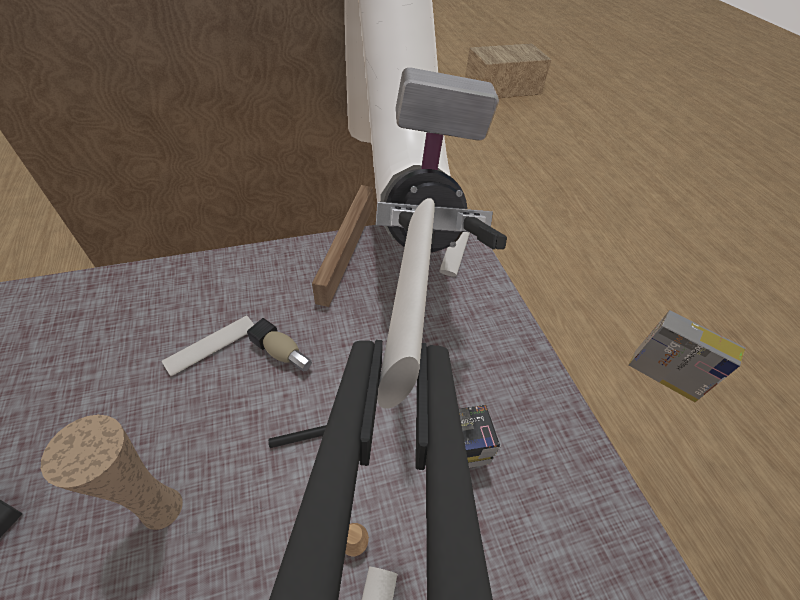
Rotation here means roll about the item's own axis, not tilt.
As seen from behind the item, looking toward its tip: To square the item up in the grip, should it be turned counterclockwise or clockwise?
Counterclockwise
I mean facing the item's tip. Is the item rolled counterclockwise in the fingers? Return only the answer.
Yes
